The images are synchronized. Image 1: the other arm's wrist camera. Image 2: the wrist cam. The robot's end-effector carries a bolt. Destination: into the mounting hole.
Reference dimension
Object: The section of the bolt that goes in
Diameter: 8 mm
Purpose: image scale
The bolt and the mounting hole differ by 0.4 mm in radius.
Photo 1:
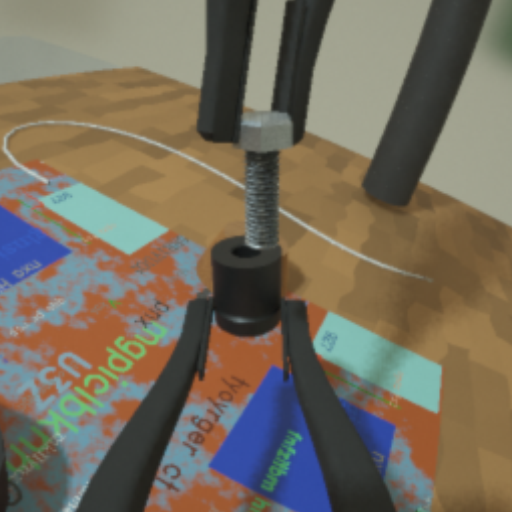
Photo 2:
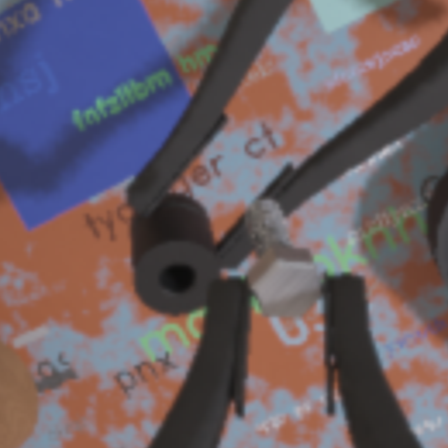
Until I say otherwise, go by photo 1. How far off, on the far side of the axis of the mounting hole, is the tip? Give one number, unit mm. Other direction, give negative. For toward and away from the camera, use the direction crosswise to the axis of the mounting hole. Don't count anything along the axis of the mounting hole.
-32.6

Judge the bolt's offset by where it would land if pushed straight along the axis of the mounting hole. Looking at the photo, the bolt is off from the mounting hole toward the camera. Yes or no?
Yes

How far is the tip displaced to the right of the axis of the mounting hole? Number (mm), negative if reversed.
4.3

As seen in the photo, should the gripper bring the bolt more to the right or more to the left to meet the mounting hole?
It should bring it more to the left.
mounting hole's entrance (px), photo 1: [246, 250]
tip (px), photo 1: [262, 242]
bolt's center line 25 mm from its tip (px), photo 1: [261, 136]
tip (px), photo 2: [261, 213]
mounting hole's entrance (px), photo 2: [178, 279]
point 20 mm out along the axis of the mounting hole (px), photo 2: [185, 329]
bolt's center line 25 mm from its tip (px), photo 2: [284, 279]
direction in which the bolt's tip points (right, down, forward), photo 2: [-0.23, -0.44, 0.87]
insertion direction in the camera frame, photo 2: [-0.23, -0.44, 0.87]
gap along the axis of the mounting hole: 18.8 mm
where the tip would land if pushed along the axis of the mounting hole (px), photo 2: [248, 174]
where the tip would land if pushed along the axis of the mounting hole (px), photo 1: [262, 309]

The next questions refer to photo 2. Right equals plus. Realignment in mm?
-22.1 mm
